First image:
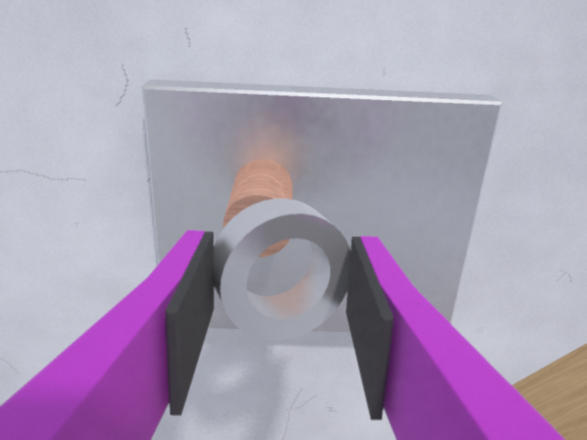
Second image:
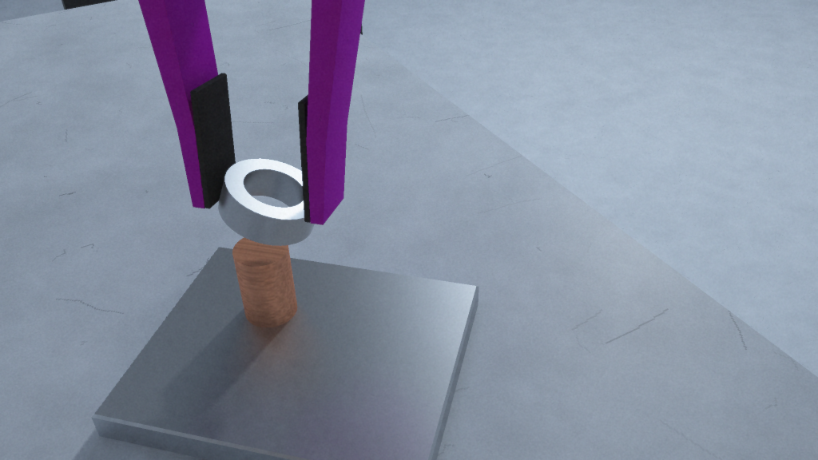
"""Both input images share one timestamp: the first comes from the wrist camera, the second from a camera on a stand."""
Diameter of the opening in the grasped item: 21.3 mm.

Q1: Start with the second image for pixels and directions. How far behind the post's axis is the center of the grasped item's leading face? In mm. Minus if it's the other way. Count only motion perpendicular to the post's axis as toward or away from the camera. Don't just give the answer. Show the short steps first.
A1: The second image: leading end at (266, 214), post at (260, 248)
The first image: leading end at (274, 259), post at (257, 227)
Let g be the gap along the axis, d the offset away from the second image's camera, and s the offset to the right in the second image
s ≈ 4.2 mm
In the second image it looks 11.4 mm out along the axis: 0.8 g + 0.6 d - 0.01 s = 11.4
In the first image it looks 7.8 mm out along the axis: 0.46 g - 0.72 d - 0.51 s = 7.8
Solving: g = 16.7 mm, d = -3.2 mm
Answer: -3.2

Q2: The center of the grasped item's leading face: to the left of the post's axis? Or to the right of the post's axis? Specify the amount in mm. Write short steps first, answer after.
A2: Leading end at (266, 214), post at (260, 248)
Gap along the axis ≈ 16.7 mm
Pushed straight on, it lands at (272, 251)
Its miss has a component of 11.8 px to the right
Scale that way ≈ 2.81 px/mm
Offset = 11.8 / 2.81 = 4.2 mm
Answer: right, 4.2 mm

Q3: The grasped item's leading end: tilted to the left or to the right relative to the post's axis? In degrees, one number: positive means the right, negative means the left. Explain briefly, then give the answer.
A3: Leading end at (266, 214)
10 mm back along its center line: (273, 191)
If it were straight, that would be at (262, 190)
The difference has a component of 10.4 px to the right
At about 2.98 px/mm, that's 10.4 / 2.98 = 3.5 mm
Its rear end leans asin(3.5 / 10) = 20° that way, so its leading end points to the left
Answer: -20

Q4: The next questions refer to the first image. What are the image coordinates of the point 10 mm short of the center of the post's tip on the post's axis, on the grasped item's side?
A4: (255, 243)

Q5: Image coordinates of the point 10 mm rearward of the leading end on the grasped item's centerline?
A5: (287, 276)

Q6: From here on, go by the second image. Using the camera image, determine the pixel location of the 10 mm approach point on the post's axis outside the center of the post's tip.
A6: (256, 226)

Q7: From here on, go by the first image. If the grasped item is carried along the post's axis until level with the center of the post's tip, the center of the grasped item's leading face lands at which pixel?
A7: (275, 229)

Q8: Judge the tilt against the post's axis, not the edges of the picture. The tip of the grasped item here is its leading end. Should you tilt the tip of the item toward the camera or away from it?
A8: toward
